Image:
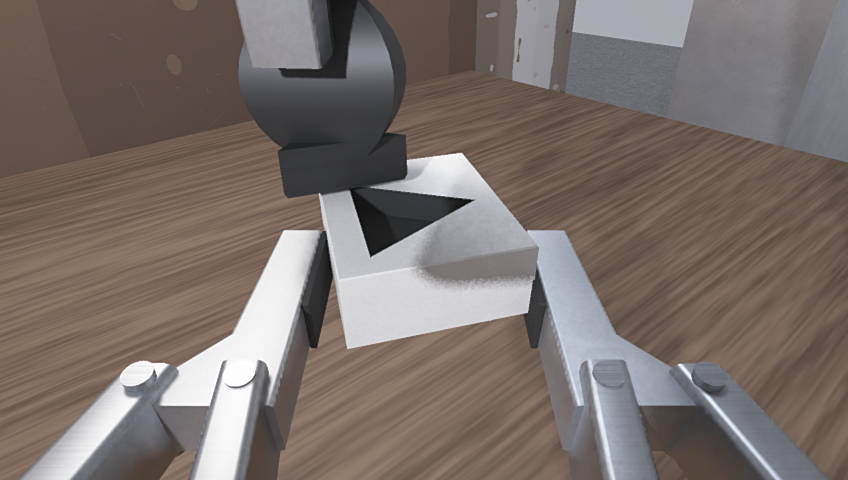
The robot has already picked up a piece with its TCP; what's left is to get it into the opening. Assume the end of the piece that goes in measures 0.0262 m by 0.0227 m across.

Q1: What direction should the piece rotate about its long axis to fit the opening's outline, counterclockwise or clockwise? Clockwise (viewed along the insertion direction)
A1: Counterclockwise
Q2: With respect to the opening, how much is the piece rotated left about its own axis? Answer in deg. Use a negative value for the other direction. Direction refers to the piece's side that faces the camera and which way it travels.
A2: 20
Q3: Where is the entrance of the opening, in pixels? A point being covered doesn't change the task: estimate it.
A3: (398, 211)
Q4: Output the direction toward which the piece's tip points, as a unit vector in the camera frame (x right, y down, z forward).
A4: [0.03, 0.91, 0.41]
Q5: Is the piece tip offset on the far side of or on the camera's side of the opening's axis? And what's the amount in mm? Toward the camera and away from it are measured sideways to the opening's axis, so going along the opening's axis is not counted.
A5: Far side, 11.5 mm
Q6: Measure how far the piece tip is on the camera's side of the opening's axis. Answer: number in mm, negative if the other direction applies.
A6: -11.5
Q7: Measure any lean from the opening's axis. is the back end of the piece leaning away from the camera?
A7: yes
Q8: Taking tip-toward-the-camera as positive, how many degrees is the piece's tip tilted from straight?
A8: 10 degrees
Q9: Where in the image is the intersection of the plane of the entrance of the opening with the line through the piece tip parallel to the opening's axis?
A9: (340, 189)
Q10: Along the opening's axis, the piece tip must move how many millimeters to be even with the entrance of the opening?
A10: 2.4 mm
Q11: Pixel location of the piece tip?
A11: (339, 179)
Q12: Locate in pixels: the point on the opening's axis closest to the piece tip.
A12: (397, 200)
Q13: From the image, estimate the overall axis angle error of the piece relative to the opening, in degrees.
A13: 10°
